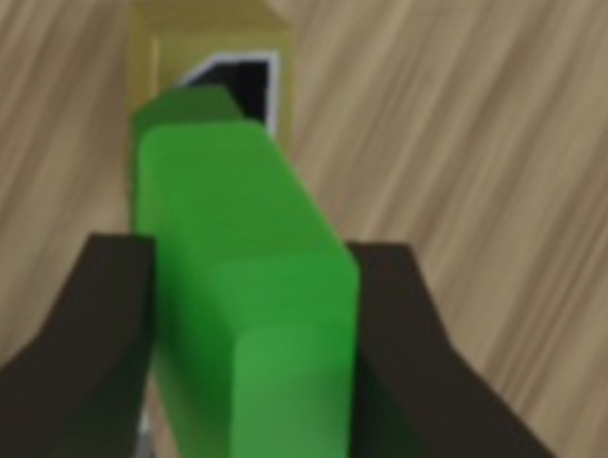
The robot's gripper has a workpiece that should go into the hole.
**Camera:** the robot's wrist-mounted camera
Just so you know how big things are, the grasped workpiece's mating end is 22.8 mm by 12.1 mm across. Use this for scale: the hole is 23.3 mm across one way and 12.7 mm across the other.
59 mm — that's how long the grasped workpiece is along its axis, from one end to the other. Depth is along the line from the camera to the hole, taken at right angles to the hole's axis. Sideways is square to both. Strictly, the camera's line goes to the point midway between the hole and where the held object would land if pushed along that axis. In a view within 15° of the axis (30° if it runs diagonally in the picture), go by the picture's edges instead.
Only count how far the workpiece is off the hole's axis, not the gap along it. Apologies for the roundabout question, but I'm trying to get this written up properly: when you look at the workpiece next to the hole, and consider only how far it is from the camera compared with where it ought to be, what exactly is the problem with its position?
It's too close to the camera
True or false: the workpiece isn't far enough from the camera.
True
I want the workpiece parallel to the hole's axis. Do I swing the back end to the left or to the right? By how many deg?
right, 1.5 deg
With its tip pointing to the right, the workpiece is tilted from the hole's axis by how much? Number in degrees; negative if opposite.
+1.5
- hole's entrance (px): (222, 141)
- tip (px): (174, 169)
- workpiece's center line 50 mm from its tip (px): (267, 369)
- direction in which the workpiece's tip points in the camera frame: [-0.27, -0.23, 0.94]
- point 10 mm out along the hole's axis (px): (240, 168)
